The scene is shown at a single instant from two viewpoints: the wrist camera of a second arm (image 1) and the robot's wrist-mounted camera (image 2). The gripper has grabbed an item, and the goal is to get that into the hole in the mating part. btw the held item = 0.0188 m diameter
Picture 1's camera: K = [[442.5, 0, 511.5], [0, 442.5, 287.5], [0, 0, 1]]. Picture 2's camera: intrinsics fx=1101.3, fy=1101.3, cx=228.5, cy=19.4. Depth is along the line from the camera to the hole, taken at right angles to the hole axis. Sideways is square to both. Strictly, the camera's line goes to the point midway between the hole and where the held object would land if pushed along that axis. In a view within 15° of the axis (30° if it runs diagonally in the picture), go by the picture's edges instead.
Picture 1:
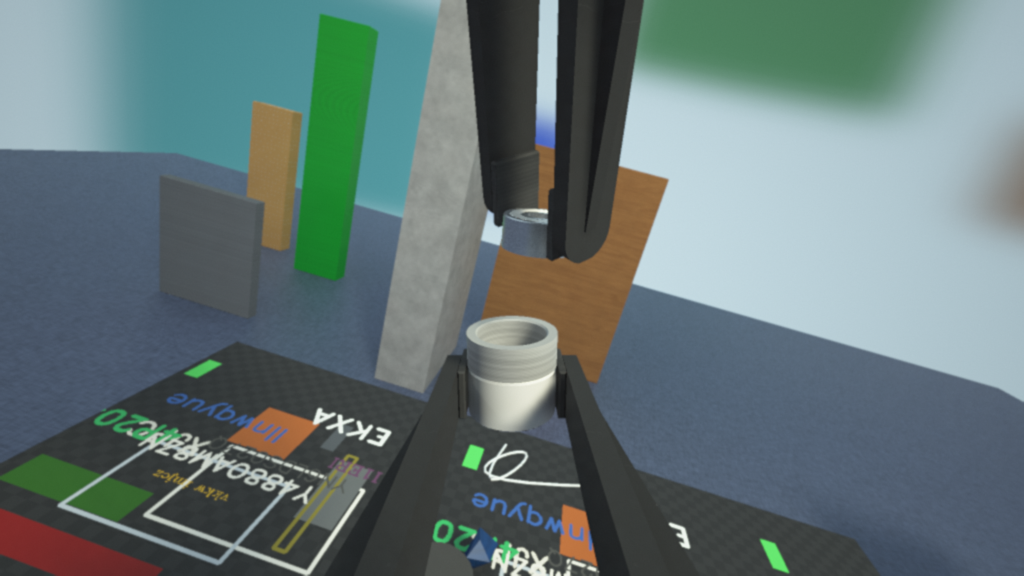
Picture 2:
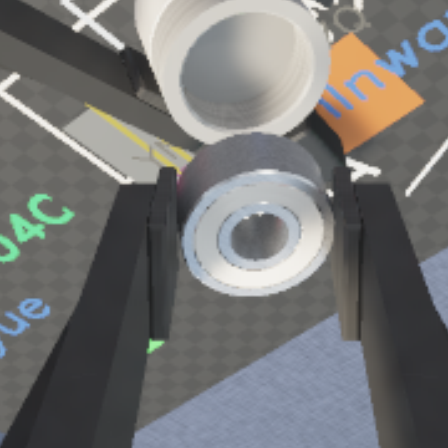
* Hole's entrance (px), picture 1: (511, 331)
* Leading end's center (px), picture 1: (537, 247)
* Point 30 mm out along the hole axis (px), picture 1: (511, 222)
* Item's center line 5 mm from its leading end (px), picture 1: (539, 228)
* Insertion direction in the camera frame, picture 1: [0.00, 0.96, 0.28]
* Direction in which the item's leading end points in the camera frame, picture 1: [-0.08, 0.93, 0.35]
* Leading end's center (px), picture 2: (249, 195)
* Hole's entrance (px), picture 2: (248, 73)
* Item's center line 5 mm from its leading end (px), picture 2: (255, 220)
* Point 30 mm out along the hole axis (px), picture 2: (313, 193)
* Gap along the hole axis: 23.9 mm
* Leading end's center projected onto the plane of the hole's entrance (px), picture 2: (205, 99)
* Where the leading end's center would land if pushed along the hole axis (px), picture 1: (536, 335)
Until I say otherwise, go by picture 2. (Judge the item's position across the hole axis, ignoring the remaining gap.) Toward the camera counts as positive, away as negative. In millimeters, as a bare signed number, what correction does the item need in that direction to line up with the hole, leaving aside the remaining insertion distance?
0.7
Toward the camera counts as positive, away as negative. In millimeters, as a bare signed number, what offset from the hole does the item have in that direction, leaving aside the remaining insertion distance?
-0.7
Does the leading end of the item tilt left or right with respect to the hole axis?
Right
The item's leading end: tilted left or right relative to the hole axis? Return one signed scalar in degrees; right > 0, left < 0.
6.5
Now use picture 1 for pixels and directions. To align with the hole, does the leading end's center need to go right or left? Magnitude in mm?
6.7 mm left
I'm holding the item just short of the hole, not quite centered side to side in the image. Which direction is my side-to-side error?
Rightward.
